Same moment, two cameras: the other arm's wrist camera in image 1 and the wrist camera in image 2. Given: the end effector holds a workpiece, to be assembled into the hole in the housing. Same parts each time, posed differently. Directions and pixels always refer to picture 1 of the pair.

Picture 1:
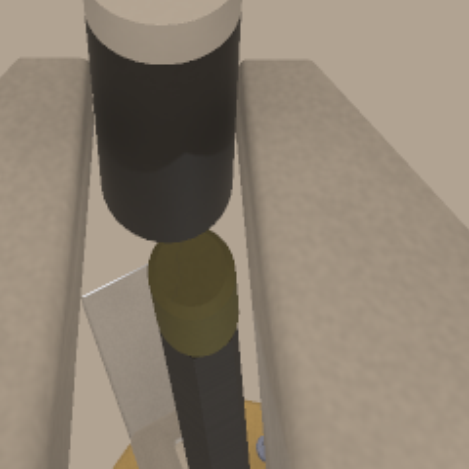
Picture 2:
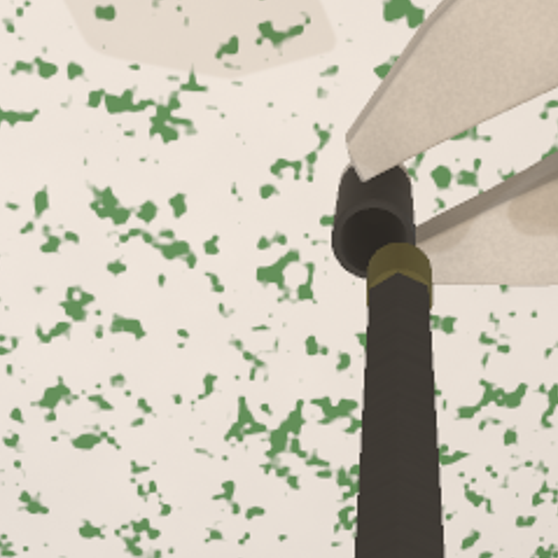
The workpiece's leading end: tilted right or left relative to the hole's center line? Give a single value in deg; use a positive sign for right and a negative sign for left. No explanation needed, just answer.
-4

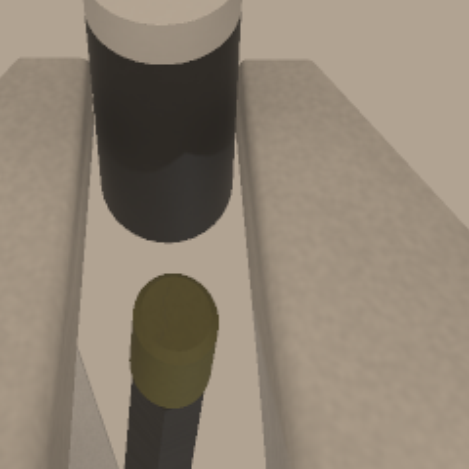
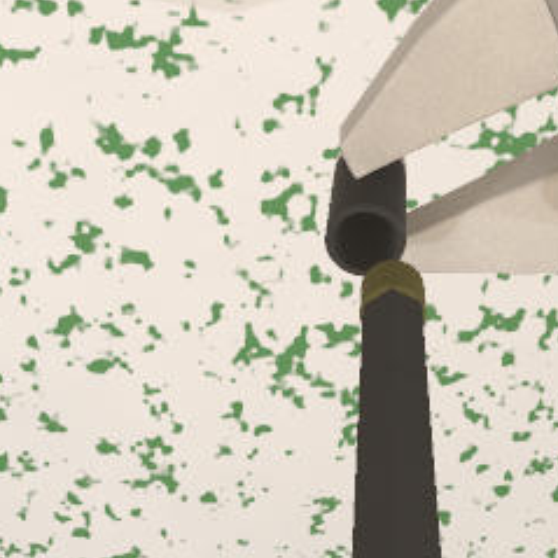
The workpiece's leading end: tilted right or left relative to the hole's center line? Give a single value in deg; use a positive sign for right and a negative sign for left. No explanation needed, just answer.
+4

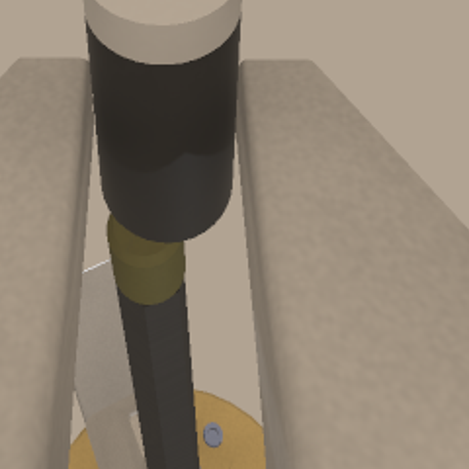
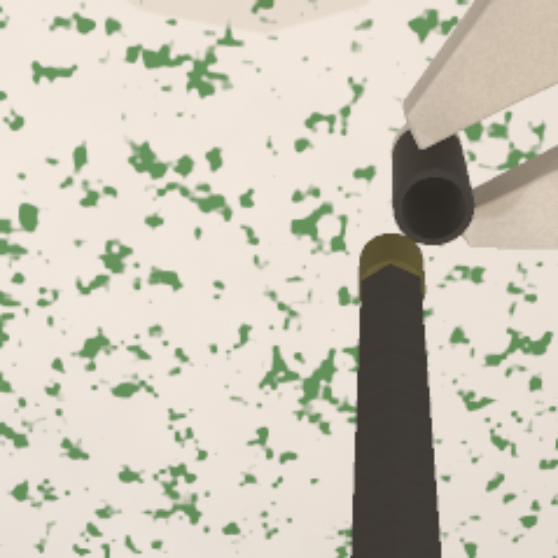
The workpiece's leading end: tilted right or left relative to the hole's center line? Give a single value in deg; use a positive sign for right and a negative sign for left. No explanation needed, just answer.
-2

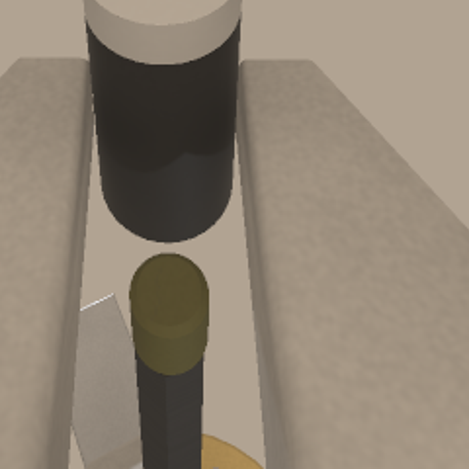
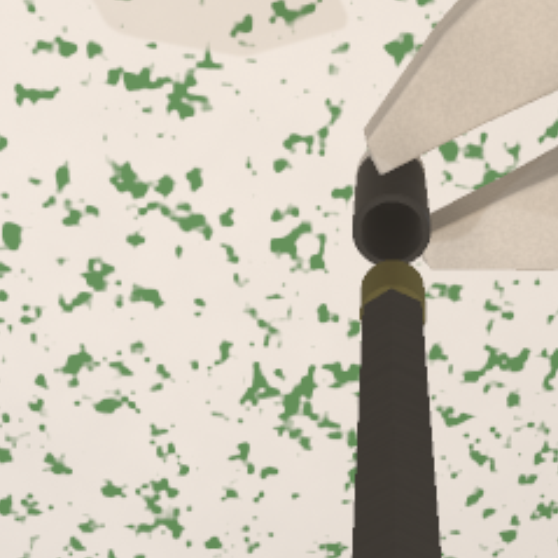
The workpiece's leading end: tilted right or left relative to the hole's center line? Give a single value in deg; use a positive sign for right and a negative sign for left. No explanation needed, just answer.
0
